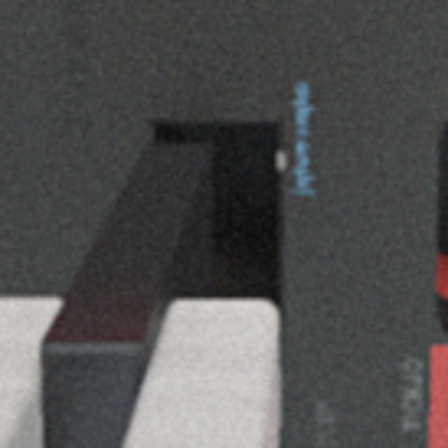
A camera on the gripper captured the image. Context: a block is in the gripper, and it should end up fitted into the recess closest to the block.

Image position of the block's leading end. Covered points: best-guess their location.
(181, 213)

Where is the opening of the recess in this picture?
(216, 225)

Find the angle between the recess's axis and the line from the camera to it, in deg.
18.3°

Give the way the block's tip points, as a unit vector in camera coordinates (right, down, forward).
[0.02, -0.15, 0.99]

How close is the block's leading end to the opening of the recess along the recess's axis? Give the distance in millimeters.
3.1 mm

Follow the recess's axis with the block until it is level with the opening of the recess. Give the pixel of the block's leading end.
(184, 205)

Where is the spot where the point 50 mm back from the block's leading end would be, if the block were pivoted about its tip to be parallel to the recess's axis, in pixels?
(109, 409)

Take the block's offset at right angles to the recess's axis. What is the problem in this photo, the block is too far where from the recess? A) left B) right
A

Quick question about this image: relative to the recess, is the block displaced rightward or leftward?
It's displaced leftward.

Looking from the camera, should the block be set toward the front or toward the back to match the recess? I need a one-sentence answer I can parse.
It should be set toward the back.

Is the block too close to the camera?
Yes.
